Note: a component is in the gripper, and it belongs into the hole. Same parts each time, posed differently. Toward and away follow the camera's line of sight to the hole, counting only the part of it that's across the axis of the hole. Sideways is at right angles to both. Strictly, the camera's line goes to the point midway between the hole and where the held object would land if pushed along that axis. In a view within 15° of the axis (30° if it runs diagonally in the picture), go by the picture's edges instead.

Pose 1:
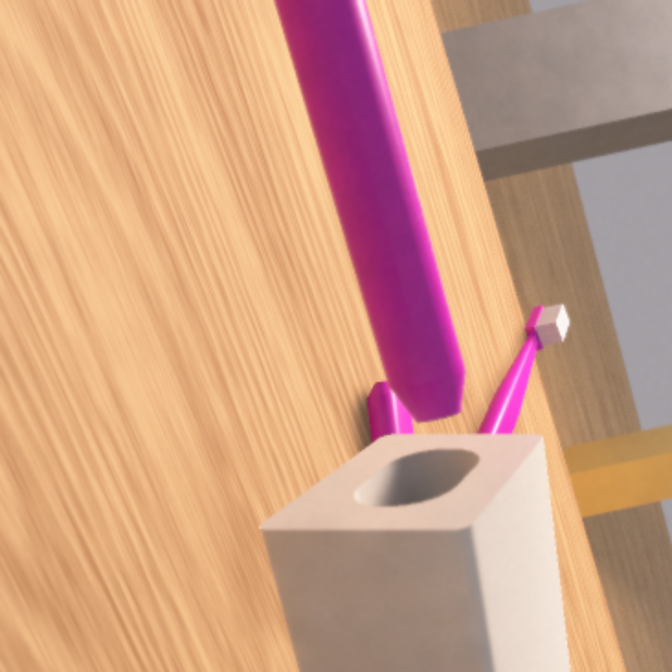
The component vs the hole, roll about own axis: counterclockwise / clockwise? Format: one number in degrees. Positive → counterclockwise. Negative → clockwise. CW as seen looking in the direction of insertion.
26.7

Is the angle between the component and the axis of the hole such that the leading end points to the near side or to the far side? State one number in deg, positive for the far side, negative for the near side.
-10.2
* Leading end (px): (438, 415)
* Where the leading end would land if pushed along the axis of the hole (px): (448, 479)

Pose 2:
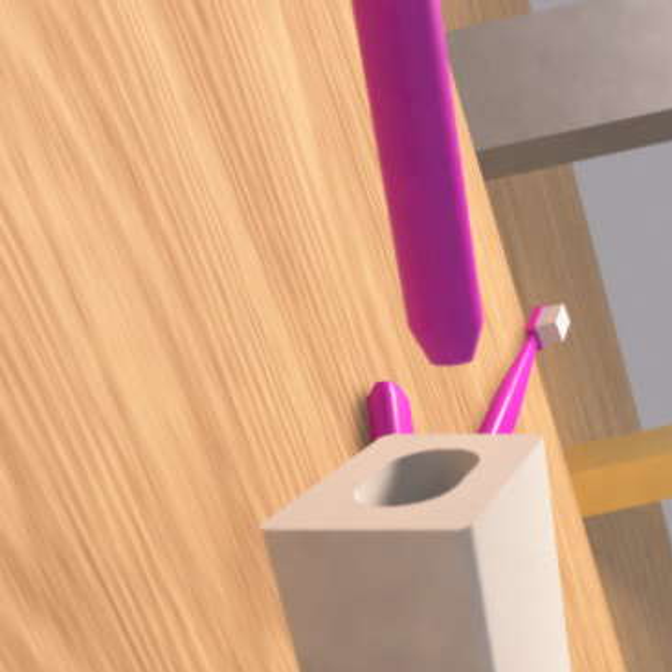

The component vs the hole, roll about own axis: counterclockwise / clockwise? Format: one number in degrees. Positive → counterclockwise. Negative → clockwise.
23.2

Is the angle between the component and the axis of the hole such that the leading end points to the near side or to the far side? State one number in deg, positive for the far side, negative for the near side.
0.0
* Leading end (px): (451, 357)
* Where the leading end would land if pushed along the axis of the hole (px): (468, 464)

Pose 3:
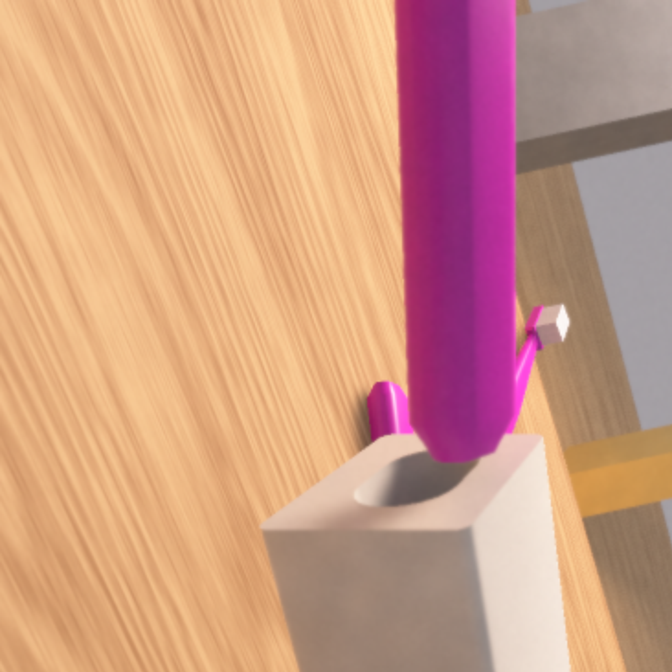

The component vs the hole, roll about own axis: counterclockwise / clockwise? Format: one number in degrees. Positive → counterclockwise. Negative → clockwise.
-14.8

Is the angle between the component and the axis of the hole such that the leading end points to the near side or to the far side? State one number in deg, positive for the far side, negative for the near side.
-5.4
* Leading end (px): (465, 454)
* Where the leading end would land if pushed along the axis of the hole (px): (468, 473)

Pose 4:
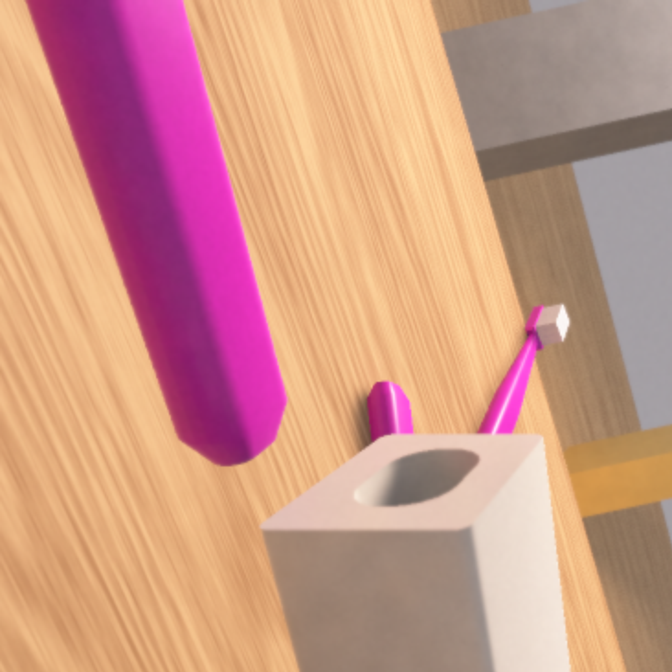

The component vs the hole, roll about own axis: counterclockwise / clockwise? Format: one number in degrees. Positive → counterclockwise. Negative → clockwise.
0.4

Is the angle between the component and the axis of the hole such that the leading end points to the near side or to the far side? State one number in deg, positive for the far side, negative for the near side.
8.9
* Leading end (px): (244, 448)
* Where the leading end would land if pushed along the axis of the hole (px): (248, 461)

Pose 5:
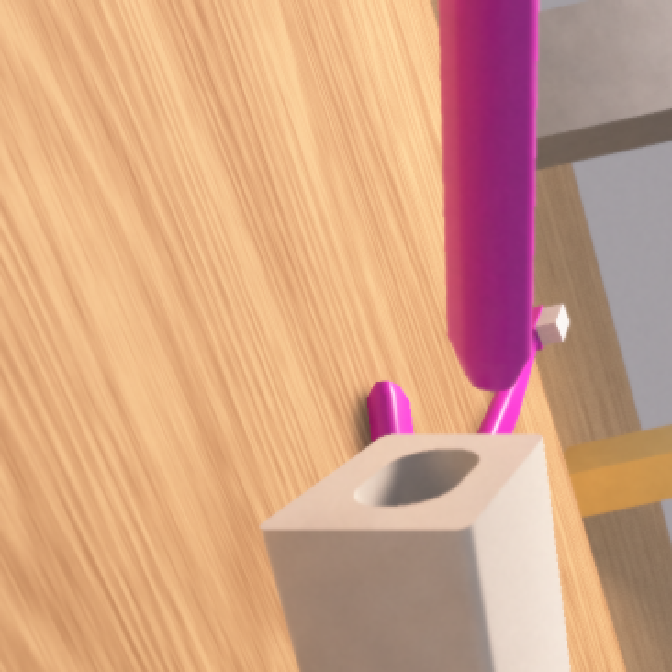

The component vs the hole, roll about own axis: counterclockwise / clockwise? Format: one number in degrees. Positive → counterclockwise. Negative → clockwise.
33.9

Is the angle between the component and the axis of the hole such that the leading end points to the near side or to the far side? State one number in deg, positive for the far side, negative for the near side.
5.9
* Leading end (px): (489, 379)
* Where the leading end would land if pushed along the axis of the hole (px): (499, 456)

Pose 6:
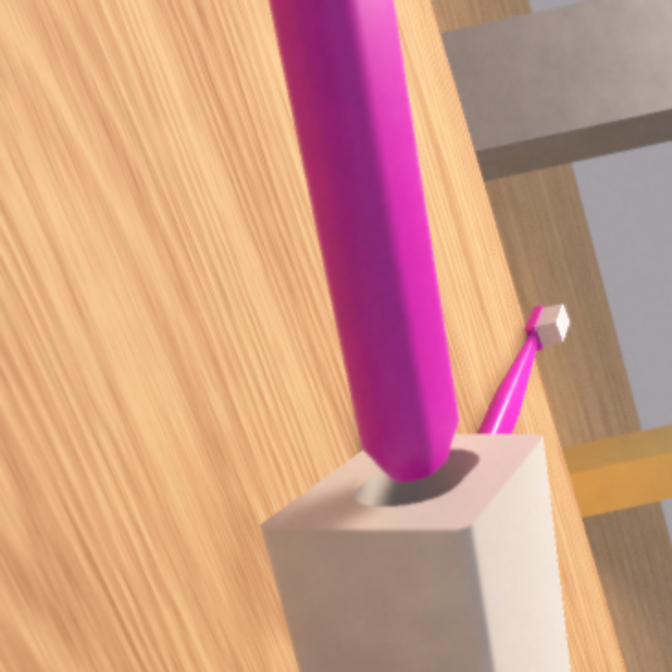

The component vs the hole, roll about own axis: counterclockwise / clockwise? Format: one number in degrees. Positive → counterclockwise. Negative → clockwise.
0.0

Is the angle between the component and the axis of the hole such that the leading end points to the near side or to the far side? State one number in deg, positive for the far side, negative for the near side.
0.0
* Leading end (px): (419, 467)
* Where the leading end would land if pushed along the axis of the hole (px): (420, 475)

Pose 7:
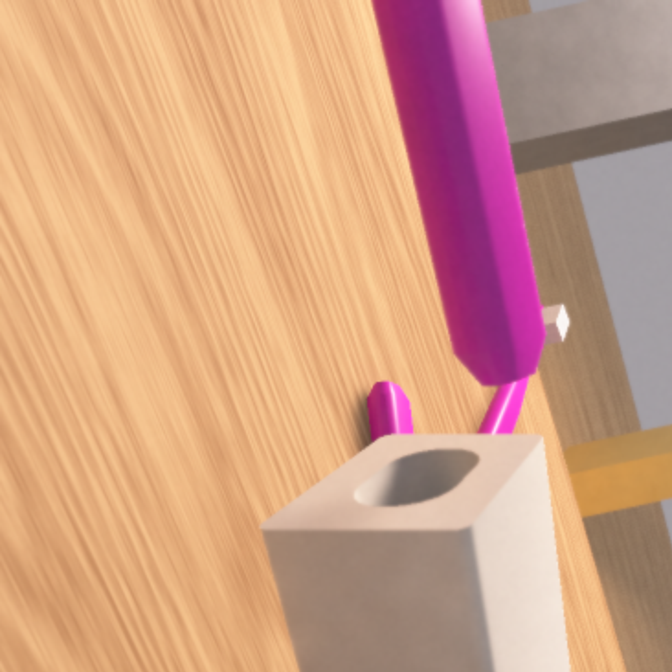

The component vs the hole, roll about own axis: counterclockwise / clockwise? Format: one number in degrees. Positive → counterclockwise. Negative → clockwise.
-11.9

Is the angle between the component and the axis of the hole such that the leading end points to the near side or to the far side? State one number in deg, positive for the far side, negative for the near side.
-6.6
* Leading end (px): (509, 378)
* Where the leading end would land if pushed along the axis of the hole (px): (518, 445)

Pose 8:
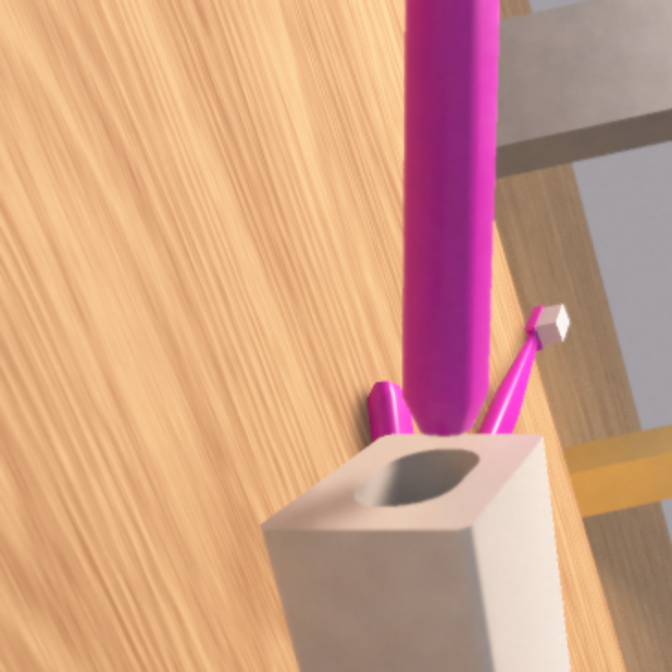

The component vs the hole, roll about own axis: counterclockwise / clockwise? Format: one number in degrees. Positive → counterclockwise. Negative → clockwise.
5.6

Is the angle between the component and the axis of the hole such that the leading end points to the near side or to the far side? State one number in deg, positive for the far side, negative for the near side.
-7.0
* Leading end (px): (446, 430)
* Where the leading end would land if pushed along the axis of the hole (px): (451, 460)
